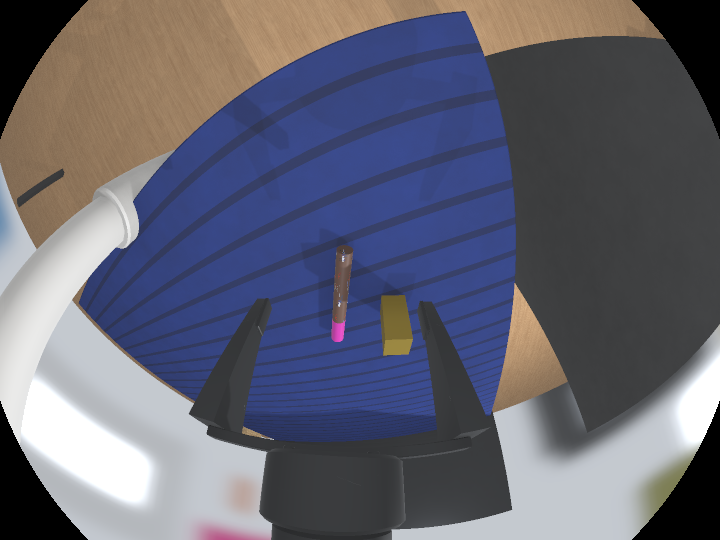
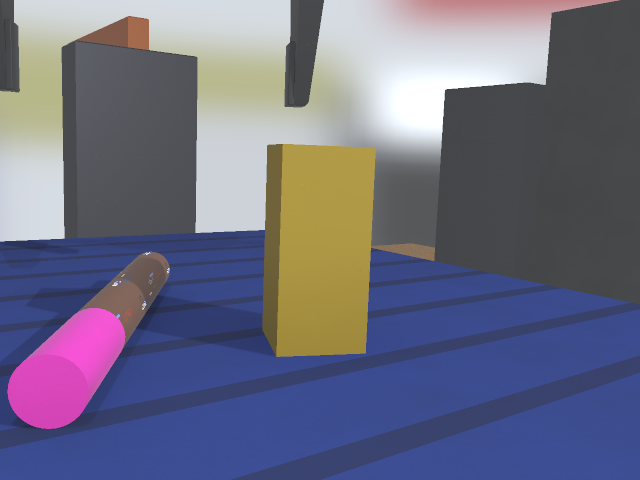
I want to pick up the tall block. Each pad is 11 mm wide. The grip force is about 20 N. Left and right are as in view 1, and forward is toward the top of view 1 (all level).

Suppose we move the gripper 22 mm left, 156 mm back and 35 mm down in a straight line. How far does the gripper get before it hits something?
About 83 mm
